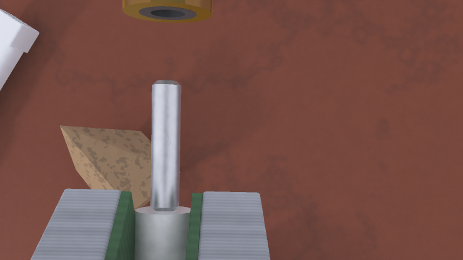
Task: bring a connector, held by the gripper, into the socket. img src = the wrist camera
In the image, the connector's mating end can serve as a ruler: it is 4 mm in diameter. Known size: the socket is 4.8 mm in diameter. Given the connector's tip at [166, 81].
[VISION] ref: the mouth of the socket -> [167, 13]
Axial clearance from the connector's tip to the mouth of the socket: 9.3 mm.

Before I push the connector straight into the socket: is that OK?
Yes. It's lined up and straight, so guide it straight in.
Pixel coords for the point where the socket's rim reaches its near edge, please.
[168, 9]
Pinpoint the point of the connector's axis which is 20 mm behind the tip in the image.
[164, 224]
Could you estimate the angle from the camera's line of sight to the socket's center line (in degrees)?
77°
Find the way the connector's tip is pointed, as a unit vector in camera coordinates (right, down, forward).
[0.02, -1.00, -0.04]
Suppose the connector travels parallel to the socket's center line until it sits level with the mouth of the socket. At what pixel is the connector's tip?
[167, 13]
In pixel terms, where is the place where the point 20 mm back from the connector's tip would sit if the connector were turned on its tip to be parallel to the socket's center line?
[164, 224]
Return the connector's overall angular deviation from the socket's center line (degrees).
0°
